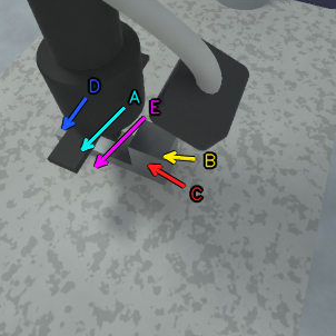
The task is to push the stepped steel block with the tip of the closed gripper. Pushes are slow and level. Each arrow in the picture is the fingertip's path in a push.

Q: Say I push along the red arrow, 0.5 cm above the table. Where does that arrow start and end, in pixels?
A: From (183, 185) to (150, 166)

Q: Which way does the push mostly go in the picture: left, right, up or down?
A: left

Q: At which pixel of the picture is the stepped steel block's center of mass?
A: (129, 147)

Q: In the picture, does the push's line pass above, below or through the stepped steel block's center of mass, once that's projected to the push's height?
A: Through it

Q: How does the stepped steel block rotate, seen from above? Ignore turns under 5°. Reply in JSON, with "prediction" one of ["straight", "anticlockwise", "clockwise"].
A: {"prediction": "straight"}
